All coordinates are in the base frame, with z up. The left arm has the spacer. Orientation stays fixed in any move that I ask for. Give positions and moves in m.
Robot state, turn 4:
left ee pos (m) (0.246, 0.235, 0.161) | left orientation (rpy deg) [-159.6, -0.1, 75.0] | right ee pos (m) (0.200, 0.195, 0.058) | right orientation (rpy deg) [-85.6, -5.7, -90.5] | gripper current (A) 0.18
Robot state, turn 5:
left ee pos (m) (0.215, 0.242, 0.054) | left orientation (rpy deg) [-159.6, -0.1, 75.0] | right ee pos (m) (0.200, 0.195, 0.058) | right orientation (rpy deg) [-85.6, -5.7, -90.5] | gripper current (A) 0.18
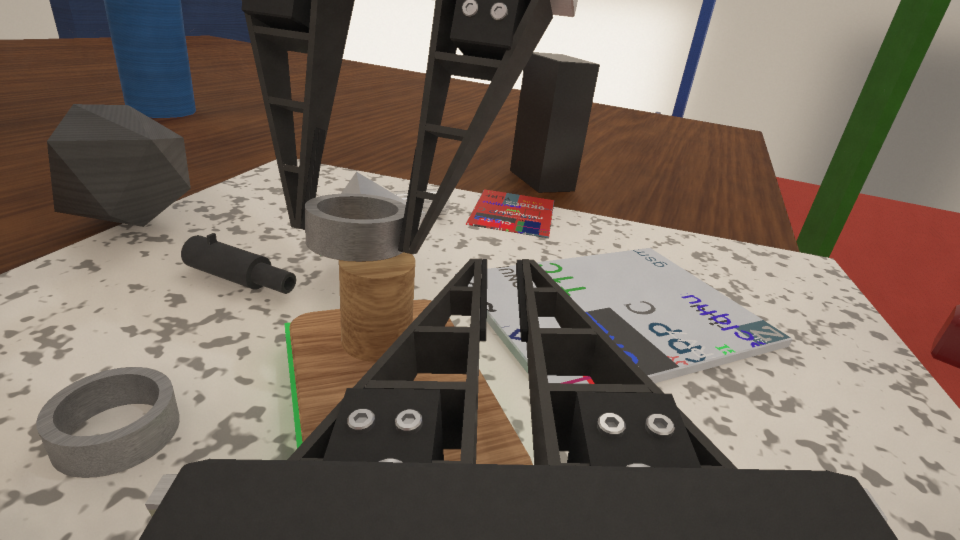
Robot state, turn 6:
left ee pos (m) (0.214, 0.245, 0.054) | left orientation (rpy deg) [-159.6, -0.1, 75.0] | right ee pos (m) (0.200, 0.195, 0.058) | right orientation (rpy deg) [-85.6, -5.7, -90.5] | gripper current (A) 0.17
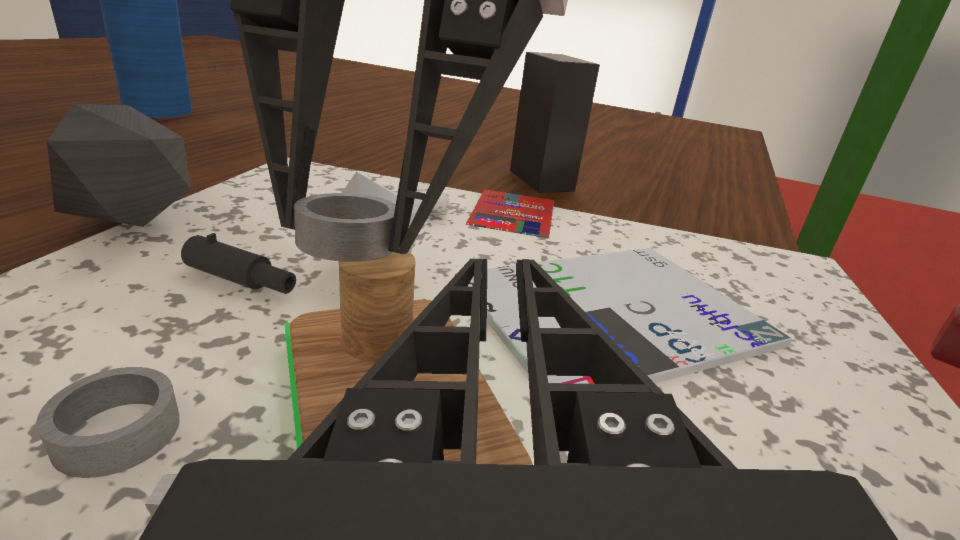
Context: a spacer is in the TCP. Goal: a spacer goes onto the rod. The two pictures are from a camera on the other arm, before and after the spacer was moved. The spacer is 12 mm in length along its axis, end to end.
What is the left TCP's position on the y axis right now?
0.245

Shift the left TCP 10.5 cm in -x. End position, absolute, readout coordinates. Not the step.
(0.109, 0.245, 0.054)

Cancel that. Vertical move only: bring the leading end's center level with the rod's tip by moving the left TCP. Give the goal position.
(0.214, 0.245, 0.050)
